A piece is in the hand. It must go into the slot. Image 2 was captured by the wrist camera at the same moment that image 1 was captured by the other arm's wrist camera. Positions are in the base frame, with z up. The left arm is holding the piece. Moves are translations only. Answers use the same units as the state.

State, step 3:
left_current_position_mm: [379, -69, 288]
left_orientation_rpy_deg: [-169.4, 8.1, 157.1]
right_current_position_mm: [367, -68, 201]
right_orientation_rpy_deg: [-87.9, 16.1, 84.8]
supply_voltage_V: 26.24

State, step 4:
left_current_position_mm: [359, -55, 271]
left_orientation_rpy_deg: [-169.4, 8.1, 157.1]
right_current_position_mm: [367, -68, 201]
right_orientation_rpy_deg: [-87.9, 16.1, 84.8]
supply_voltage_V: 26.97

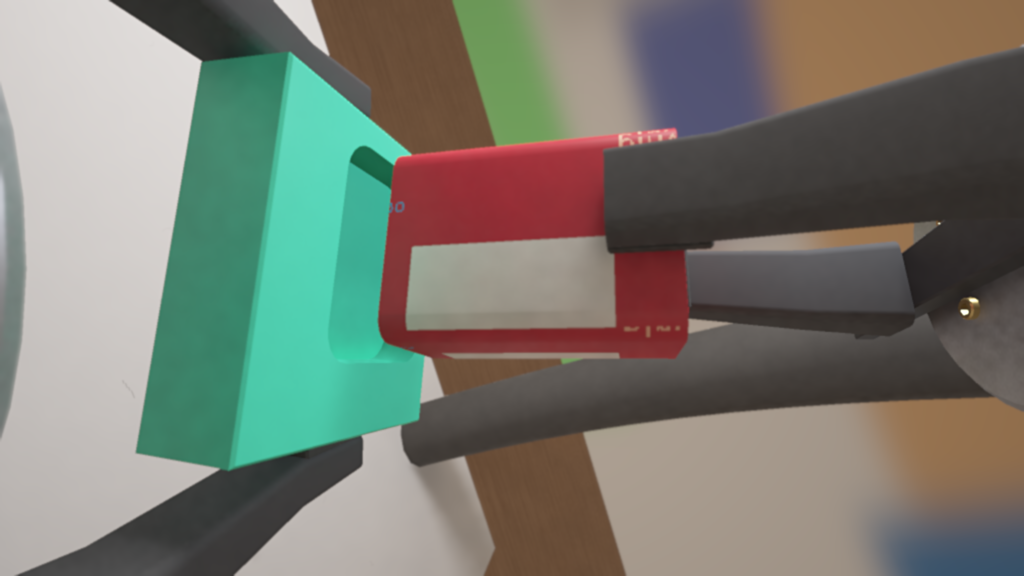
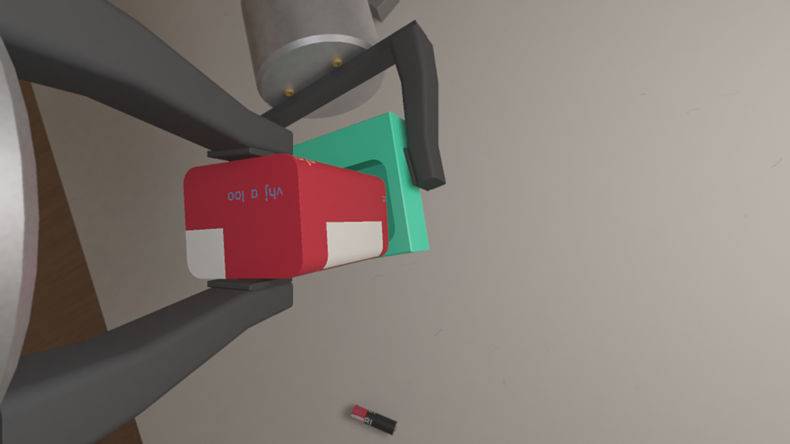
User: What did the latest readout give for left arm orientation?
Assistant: [-169.4, 8.1, 157.1]

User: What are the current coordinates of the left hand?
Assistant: [359, -55, 271]
